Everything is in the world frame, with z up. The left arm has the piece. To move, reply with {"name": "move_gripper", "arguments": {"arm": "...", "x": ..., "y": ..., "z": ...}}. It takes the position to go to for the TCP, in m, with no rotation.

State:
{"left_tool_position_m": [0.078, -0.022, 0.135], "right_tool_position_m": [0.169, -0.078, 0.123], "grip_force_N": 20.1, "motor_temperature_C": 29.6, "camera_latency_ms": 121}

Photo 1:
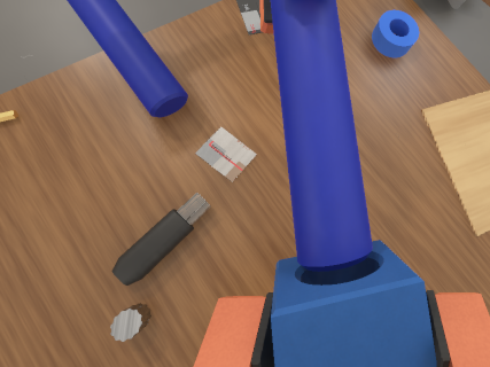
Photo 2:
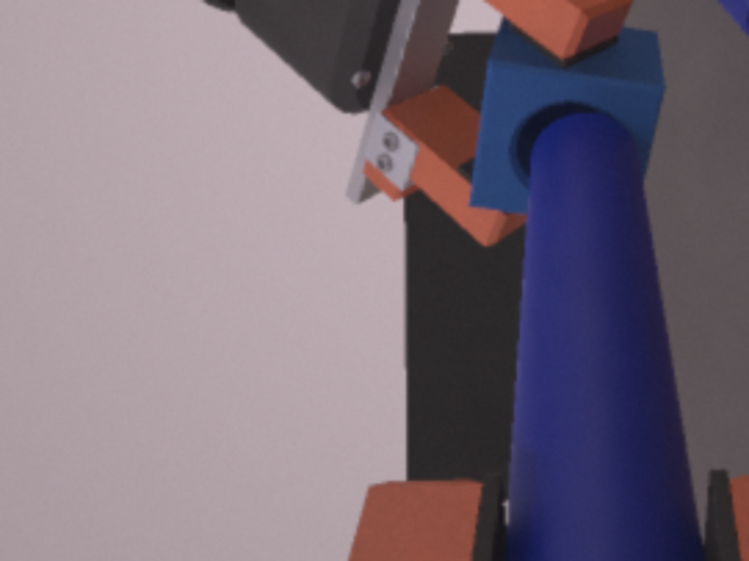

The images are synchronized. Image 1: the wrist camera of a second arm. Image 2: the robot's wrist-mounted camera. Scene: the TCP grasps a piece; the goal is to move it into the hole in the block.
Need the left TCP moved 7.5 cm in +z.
{"name": "move_gripper", "arguments": {"arm": "left", "x": 0.078, "y": -0.022, "z": 0.210}}
